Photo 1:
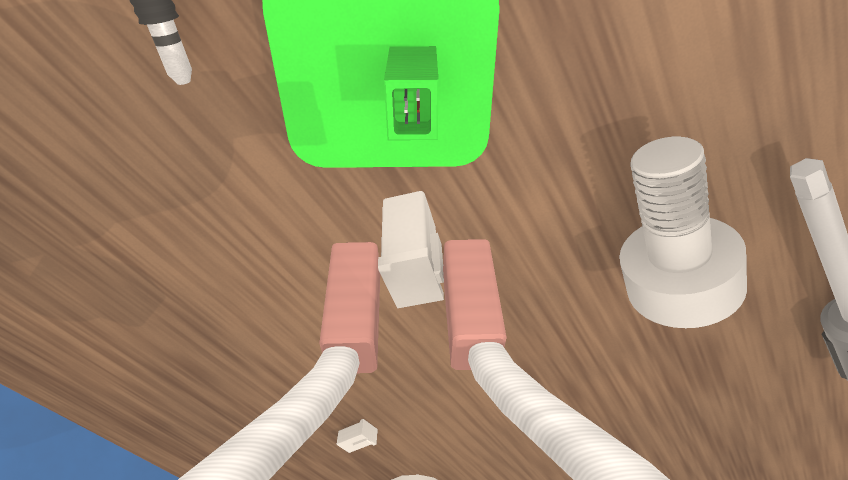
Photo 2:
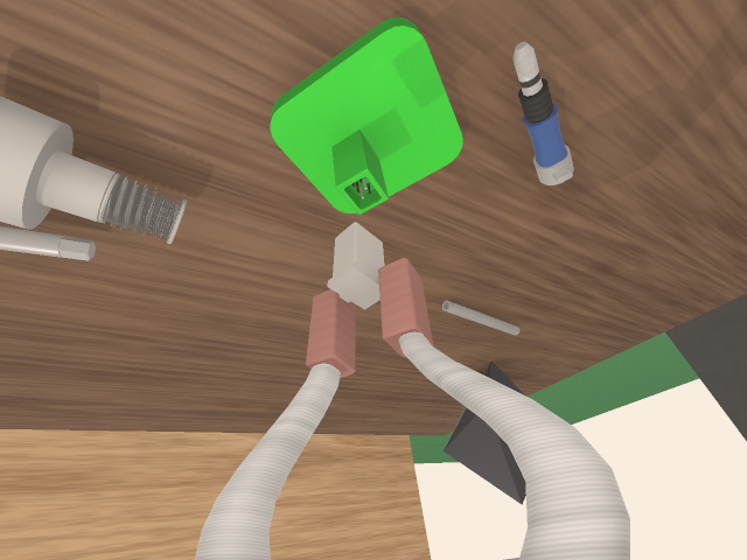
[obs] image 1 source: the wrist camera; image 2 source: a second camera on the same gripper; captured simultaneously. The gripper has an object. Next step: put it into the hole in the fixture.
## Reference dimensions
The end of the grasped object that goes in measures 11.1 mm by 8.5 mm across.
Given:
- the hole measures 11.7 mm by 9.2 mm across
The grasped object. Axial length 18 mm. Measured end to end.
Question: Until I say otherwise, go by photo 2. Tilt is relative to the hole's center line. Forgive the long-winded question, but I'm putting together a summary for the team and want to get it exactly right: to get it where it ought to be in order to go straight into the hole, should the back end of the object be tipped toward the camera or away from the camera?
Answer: Away
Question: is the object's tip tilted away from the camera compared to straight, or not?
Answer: yes
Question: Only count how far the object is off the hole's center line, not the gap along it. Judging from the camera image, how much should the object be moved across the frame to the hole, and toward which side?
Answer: 3.5 mm toward the right
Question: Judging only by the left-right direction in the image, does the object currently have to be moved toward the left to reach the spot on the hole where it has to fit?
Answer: No
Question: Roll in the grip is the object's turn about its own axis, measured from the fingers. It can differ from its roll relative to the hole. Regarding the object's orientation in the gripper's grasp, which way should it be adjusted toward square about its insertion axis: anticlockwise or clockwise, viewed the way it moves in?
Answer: Clockwise
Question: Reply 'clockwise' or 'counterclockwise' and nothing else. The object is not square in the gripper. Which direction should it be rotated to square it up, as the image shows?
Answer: clockwise
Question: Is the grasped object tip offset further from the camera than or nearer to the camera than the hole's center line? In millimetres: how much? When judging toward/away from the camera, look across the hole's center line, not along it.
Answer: nearer, 8.0 mm
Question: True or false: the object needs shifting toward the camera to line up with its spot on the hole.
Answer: False
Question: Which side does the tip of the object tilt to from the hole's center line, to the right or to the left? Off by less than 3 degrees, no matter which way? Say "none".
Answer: right
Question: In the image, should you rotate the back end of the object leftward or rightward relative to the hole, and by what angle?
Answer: Rightward, 5°
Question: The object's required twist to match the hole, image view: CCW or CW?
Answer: CW
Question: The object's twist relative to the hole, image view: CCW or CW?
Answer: CCW
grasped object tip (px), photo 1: (409, 213)
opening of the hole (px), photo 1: (411, 112)
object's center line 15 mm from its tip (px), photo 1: (411, 269)
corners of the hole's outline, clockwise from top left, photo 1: (391, 88), (431, 87), (430, 134), (394, 134)
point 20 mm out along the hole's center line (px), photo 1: (410, 151)
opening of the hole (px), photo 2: (363, 193)
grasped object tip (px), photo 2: (359, 240)
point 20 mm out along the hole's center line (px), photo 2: (370, 233)
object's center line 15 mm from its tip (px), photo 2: (359, 279)
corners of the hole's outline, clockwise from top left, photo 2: (343, 188), (365, 175), (382, 198), (360, 210)
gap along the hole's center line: 30.3 mm
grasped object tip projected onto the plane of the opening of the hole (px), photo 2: (350, 176)
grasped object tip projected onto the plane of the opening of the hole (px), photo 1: (412, 144)
